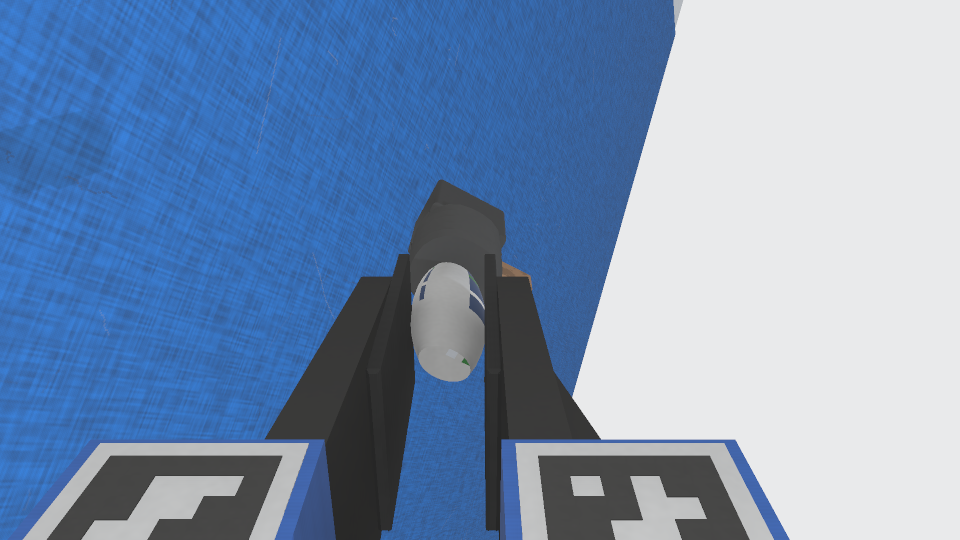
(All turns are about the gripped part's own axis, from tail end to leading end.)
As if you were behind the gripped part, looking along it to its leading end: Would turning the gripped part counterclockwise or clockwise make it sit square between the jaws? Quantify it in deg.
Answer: 29° counterclockwise

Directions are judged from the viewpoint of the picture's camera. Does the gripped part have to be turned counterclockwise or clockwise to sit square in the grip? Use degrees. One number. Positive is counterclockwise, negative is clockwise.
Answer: 29

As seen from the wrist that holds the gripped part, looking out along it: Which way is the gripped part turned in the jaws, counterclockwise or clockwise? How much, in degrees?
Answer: 29° clockwise

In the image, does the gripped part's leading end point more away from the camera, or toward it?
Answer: away
